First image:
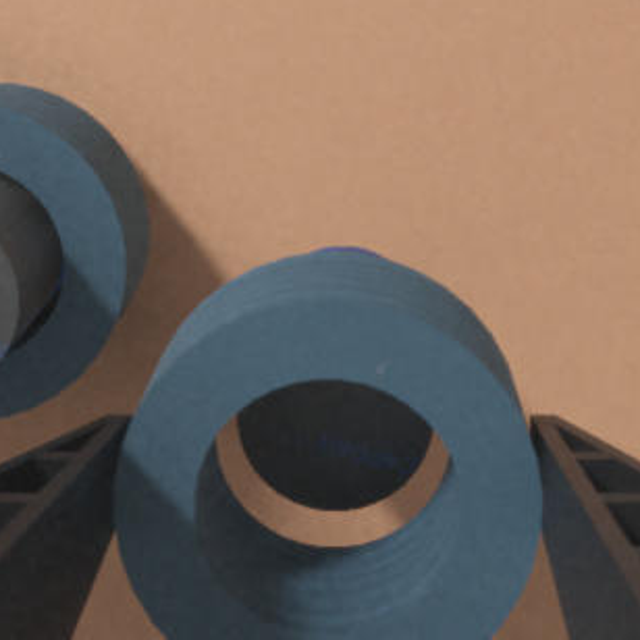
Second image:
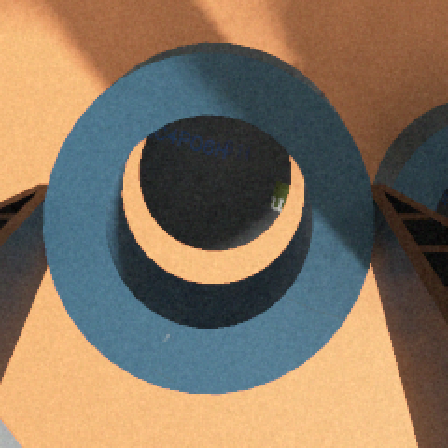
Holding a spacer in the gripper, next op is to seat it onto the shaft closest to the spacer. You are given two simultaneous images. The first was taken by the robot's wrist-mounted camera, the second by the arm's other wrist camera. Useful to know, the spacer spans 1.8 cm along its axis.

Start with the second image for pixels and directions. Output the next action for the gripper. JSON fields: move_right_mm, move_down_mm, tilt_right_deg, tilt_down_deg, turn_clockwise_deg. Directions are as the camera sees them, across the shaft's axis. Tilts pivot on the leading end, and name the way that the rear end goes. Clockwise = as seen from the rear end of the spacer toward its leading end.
{"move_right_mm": 0.0, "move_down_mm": -1.1, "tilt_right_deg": 0, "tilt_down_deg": 0, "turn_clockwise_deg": 0}
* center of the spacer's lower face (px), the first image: (333, 434)
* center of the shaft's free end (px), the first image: (335, 417)
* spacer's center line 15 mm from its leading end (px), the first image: (328, 496)
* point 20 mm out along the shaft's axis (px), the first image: (329, 495)
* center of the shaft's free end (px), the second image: (215, 172)
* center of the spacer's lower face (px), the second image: (213, 189)
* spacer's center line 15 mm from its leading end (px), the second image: (209, 215)
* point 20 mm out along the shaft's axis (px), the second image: (210, 203)
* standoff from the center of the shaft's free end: 7 mm
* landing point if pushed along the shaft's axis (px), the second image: (215, 178)
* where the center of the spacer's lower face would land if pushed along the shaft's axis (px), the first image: (335, 409)
